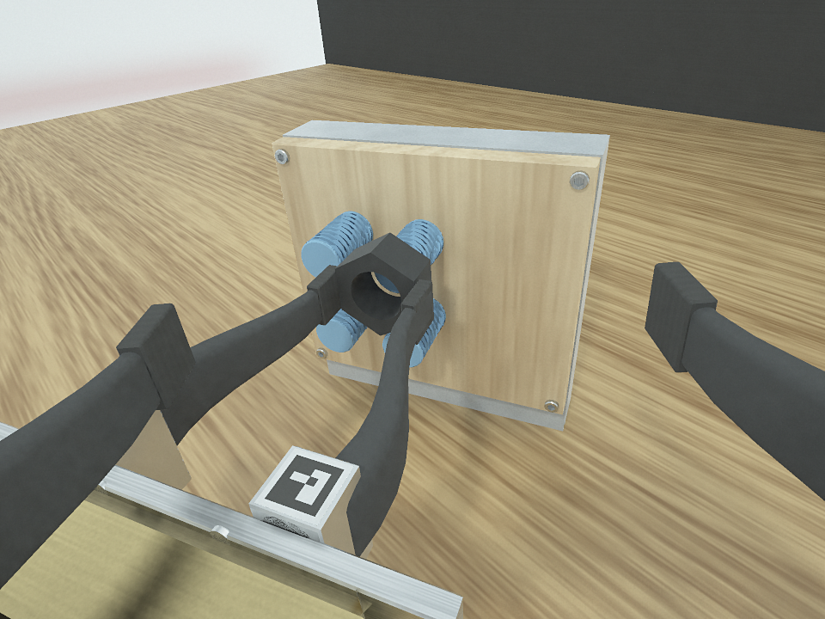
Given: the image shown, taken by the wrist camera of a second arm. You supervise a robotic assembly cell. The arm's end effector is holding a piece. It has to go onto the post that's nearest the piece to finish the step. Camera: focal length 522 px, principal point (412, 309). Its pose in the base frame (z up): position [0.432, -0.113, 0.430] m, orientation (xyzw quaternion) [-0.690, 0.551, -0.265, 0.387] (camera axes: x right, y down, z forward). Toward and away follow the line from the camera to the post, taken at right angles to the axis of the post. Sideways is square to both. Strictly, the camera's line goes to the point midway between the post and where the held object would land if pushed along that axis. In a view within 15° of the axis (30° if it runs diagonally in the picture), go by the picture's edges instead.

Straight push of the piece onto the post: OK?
Yes. It's lined up and straight, so guide it straight on.
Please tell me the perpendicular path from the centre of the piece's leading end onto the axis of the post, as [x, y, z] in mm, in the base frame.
[0.0, -0.1, 0.2]
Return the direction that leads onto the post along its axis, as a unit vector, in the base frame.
[0.99, -0.14, 0.00]
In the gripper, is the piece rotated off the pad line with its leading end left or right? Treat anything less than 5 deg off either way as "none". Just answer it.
none
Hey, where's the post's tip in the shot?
(394, 273)
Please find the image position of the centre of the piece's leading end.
(394, 274)
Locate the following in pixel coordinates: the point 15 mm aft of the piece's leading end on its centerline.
(378, 293)
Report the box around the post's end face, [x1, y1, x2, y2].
[374, 253, 415, 293]
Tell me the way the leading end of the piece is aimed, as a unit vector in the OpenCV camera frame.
[0.38, -0.54, 0.75]
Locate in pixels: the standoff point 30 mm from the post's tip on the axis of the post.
(360, 314)
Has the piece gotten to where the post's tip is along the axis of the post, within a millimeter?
yes
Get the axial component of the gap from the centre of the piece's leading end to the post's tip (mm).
0.2 mm
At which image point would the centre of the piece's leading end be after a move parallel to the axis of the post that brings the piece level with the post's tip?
(394, 274)
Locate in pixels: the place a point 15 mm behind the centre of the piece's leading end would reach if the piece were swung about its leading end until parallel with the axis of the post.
(377, 293)
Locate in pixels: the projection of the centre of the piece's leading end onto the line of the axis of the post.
(394, 273)
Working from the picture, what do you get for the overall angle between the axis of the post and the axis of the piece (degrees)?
0 deg
